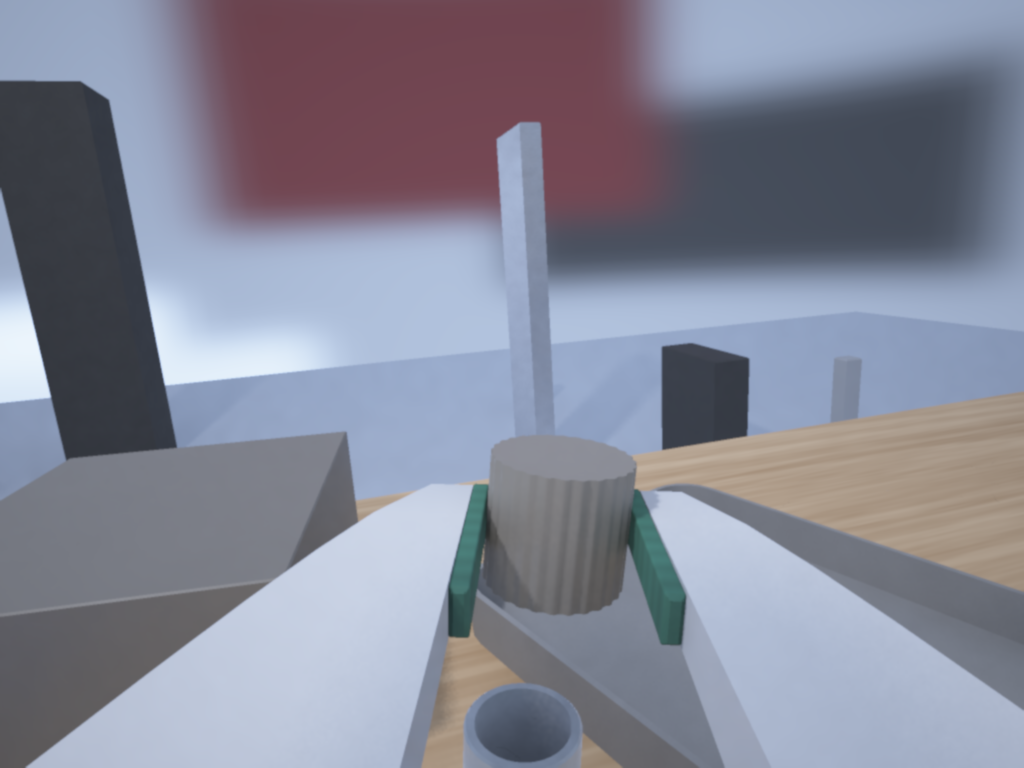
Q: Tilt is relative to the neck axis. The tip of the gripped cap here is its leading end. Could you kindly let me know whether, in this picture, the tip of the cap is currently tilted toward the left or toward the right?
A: The tip is tilted toward the left.
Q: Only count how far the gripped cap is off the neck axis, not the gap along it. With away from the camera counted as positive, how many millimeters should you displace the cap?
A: -10.6 mm
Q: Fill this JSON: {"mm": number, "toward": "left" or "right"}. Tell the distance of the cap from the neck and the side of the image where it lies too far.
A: {"mm": 2.8, "toward": "right"}
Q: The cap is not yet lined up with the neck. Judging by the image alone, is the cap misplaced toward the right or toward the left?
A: Toward the right
